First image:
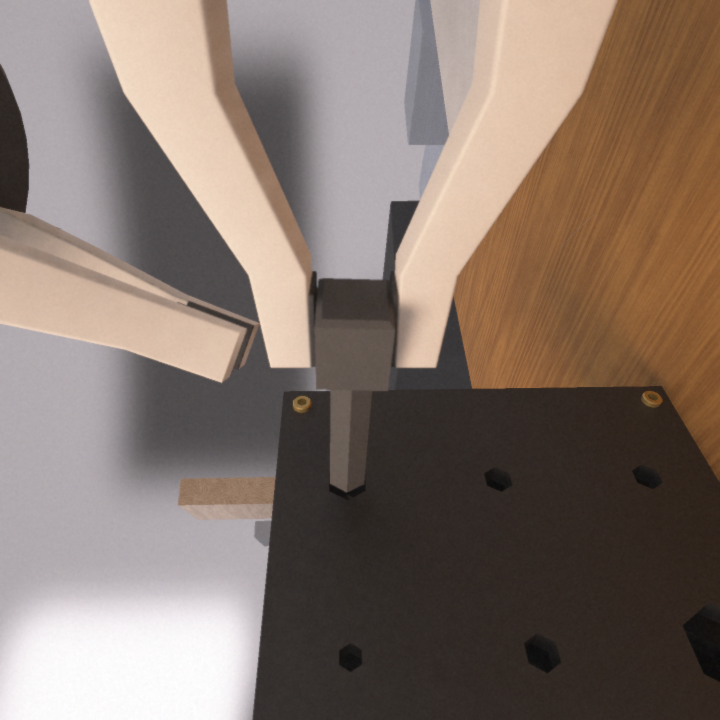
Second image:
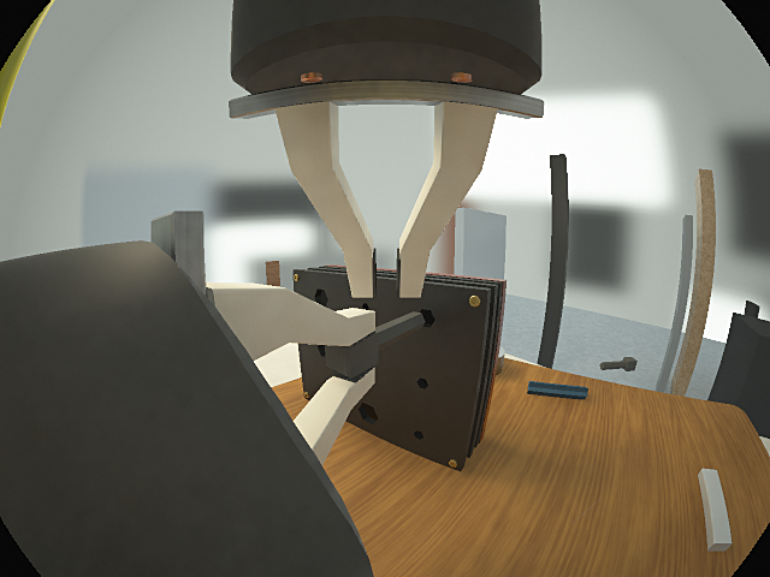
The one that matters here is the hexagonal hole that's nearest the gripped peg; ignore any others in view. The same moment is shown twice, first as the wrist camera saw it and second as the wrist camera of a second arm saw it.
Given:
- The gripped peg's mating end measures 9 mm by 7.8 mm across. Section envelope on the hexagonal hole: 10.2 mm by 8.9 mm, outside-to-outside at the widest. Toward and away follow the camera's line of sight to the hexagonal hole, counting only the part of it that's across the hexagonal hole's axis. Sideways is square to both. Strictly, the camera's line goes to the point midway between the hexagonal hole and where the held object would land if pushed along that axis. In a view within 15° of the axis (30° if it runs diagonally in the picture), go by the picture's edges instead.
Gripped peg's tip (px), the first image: (347, 475)
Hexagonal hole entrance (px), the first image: (347, 481)
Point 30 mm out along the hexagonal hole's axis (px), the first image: (346, 398)
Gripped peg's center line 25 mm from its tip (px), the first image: (350, 406)
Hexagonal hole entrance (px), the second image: (425, 318)
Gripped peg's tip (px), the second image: (417, 320)
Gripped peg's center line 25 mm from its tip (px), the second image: (385, 335)
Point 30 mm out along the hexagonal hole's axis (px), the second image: (390, 334)
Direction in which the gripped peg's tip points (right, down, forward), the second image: [0.62, -0.18, 0.77]
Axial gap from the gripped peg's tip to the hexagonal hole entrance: 5 mm
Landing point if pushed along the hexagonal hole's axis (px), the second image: (422, 317)
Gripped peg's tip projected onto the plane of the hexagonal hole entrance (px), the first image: (347, 488)

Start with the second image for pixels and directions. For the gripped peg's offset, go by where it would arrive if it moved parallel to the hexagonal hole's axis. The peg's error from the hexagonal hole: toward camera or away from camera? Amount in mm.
Away from camera, 2 mm.

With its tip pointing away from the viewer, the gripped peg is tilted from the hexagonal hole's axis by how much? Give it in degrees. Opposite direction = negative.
-2

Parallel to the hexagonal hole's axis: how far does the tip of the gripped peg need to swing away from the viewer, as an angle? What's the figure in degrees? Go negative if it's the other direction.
2

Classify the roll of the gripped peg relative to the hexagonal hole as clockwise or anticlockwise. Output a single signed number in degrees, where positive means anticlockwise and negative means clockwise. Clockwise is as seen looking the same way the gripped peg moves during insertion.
-1

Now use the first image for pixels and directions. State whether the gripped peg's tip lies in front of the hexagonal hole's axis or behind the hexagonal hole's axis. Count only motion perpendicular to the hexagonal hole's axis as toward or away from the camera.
In front

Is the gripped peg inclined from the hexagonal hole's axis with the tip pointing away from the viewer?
Yes

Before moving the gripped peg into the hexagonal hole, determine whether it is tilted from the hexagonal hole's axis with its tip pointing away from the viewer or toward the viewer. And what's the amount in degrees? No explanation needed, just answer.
Away, 2°

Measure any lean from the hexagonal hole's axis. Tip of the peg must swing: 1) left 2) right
2

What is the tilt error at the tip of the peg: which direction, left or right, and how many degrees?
Left, 2°
